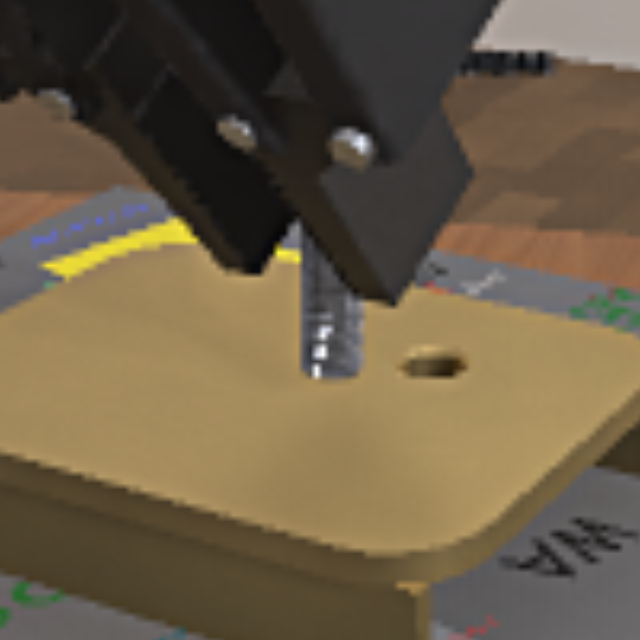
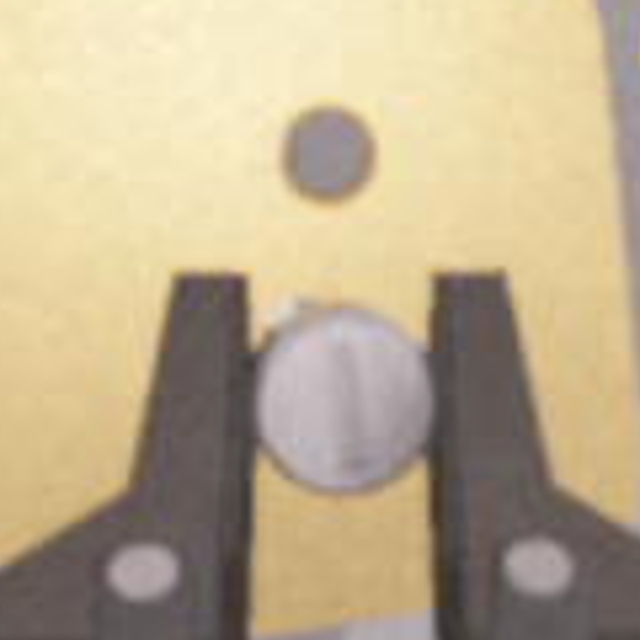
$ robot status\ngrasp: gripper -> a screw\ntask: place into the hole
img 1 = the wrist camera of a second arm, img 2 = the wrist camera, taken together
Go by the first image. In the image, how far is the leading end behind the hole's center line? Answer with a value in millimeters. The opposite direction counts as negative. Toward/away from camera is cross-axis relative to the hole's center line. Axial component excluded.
-11.3
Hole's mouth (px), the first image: (432,362)
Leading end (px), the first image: (332,368)
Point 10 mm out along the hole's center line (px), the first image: (431,293)
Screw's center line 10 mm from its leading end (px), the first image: (332,296)
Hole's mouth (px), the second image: (327,155)
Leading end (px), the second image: (301,336)
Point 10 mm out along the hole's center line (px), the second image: (333,163)
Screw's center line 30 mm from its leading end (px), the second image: (340,396)
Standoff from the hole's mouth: 4.9 mm
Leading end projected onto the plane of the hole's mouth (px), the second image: (299,328)
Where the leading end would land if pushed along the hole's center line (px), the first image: (333,403)

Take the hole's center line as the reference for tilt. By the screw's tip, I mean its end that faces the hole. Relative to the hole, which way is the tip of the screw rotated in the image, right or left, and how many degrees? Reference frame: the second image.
Left, 3.6 degrees

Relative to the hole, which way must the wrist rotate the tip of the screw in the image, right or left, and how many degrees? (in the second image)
Right, 3.6 degrees
